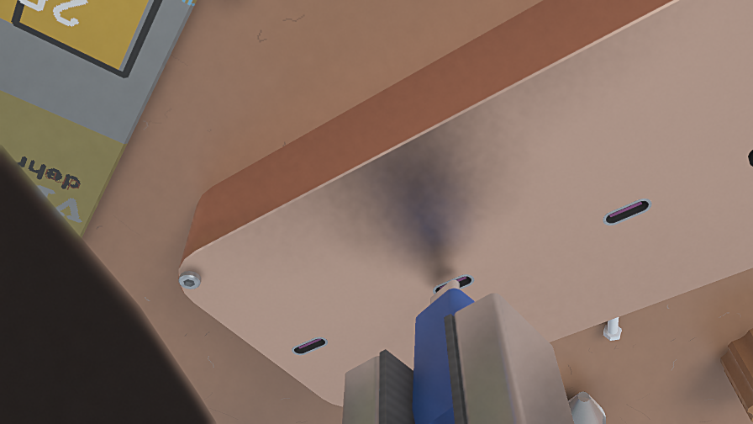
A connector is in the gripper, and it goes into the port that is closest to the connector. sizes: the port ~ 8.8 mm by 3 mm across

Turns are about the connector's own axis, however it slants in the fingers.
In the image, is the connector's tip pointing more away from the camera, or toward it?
away

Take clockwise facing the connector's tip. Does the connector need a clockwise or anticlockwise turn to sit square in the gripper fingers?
anticlockwise

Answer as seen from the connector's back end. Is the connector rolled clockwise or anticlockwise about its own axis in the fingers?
anticlockwise

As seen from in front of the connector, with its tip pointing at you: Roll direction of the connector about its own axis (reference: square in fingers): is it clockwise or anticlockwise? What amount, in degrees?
9 degrees clockwise
